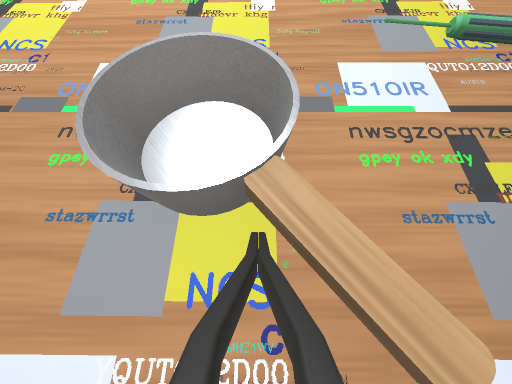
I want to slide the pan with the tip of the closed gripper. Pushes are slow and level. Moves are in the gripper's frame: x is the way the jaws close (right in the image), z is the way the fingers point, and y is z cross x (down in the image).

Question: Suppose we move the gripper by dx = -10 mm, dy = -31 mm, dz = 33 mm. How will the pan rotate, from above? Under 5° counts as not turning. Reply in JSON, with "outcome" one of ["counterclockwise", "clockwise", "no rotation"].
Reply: {"outcome": "counterclockwise"}

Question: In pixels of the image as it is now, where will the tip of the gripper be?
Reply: [244, 174]

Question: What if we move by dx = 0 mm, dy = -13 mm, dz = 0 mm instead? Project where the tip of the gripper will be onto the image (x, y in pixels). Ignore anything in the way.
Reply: [258, 221]
